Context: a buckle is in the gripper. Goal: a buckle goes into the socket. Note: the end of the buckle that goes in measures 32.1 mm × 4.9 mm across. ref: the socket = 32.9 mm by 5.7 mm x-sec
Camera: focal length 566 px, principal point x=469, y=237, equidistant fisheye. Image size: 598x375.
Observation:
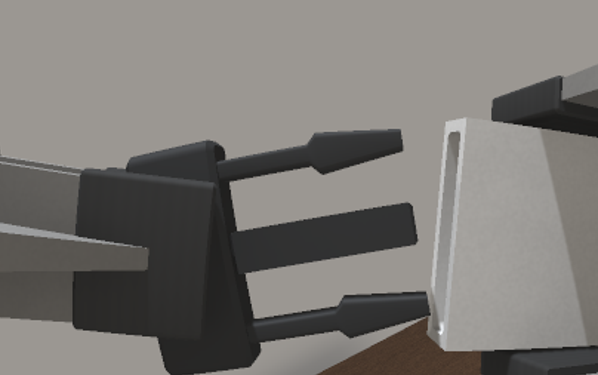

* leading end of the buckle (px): x=414, y=222
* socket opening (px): x=445, y=233
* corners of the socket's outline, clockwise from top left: x=448, y=132, x=460, y=130, x=442, y=336, x=431, y=327
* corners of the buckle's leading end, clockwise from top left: x=400, y=128, x=430, y=316, x=429, y=309, x=400, y=131
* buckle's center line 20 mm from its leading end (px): x=288, y=243
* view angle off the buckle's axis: 88.7 degrees
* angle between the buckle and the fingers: 24.7 degrees
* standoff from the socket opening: 6 mm
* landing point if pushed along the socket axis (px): x=450, y=224
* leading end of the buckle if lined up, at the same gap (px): x=410, y=231
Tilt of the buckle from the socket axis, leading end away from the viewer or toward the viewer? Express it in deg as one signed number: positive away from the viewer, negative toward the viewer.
-15.6
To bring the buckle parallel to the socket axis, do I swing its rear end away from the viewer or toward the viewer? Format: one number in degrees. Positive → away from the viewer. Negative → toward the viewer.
-15.6
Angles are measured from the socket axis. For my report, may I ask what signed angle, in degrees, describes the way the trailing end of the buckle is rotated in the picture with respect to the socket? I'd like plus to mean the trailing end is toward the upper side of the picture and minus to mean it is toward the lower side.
-12.7°
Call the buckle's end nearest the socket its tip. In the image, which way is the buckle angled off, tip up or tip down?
Tip up
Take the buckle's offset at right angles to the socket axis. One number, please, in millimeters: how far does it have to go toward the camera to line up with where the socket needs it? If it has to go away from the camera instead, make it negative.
-2 mm
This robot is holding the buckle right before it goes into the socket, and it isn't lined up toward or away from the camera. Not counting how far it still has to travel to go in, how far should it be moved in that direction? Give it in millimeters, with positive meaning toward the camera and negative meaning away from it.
-2 mm
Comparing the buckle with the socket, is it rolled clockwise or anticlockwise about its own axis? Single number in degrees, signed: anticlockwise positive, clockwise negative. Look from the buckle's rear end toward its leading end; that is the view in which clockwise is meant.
3.2
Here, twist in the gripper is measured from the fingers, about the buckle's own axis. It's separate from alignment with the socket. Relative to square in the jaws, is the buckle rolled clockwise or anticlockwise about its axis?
anticlockwise
